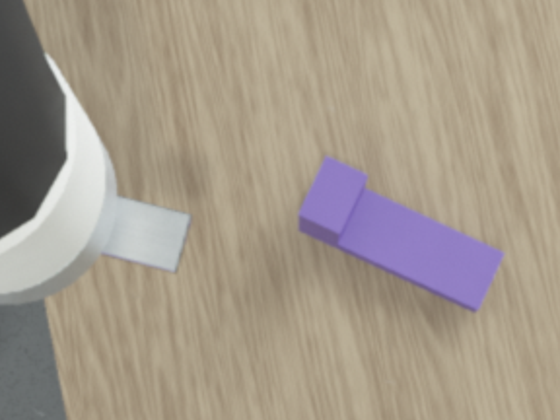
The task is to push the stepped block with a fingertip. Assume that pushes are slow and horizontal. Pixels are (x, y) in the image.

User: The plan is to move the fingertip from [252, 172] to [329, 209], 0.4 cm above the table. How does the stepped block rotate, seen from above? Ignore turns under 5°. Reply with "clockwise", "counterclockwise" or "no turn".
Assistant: no turn
